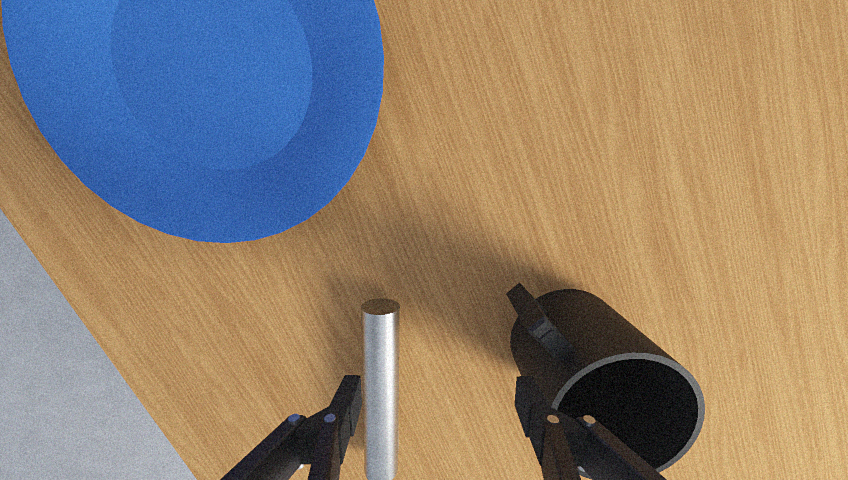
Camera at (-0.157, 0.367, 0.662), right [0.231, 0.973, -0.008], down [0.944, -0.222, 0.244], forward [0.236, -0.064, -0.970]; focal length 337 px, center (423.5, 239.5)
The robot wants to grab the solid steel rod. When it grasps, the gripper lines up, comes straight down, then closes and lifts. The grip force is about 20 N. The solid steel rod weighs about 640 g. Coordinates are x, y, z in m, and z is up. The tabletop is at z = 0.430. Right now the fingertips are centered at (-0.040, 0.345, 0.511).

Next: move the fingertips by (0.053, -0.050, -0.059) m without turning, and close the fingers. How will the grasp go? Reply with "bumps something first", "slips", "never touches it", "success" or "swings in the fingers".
slips

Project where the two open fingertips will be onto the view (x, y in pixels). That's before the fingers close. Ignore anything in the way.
(331, 408) and (439, 409)

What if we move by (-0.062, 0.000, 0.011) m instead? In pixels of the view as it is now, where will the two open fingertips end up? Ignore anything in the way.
(318, 289) and (498, 290)

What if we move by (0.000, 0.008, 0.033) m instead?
(363, 438) and (552, 439)

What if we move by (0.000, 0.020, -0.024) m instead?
(401, 355) and (538, 355)

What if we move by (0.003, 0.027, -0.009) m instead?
(413, 373) and (561, 374)
